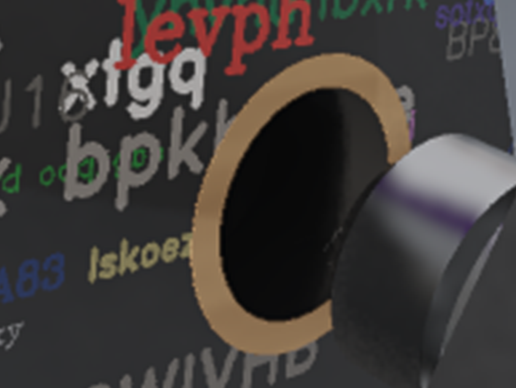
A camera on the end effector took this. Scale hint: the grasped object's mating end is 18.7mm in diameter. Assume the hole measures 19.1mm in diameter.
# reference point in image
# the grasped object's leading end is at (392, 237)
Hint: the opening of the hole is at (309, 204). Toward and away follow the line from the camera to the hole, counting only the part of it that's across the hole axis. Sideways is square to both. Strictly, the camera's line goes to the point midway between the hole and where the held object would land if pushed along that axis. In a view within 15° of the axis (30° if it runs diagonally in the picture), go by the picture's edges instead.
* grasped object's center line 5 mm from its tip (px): (442, 263)
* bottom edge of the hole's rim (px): (263, 320)
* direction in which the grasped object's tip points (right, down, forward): [-0.79, -0.28, 0.55]
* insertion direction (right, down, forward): [-0.81, -0.18, 0.56]
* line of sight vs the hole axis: 50 degrees
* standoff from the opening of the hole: 8.8 mm
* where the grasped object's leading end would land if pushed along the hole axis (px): (308, 206)
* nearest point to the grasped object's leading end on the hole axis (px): (393, 235)
